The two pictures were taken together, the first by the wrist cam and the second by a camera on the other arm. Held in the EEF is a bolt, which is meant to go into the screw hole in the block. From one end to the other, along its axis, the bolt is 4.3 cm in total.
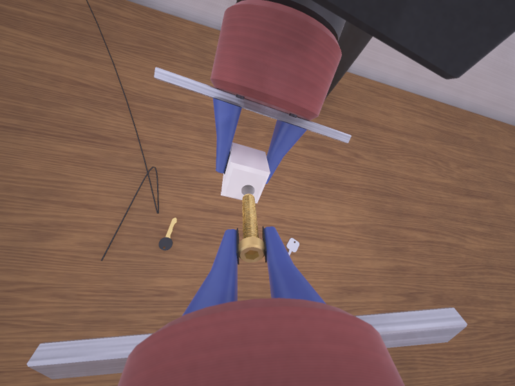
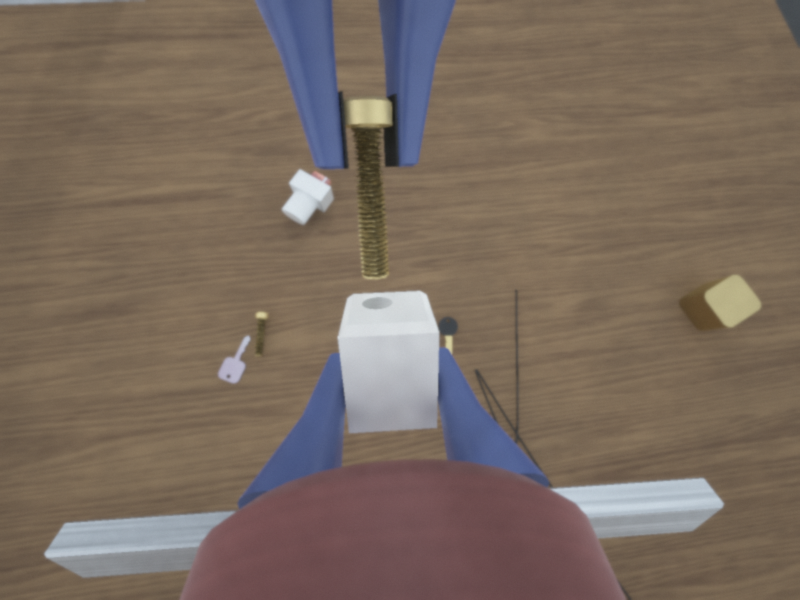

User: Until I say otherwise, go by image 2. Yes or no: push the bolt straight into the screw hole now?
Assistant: Yes. It's lined up and straight, so guide it straight in.
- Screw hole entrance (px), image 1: (248, 190)
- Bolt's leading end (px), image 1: (248, 198)
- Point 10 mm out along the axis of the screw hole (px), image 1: (248, 199)
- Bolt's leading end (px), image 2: (375, 275)
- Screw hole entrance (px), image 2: (377, 302)
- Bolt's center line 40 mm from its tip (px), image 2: (366, 116)
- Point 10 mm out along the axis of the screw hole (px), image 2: (375, 270)
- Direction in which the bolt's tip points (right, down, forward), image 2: [0.03, 0.92, 0.39]
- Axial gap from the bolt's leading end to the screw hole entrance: 9 mm
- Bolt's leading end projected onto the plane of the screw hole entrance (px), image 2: (377, 302)
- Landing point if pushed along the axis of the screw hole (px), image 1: (248, 190)
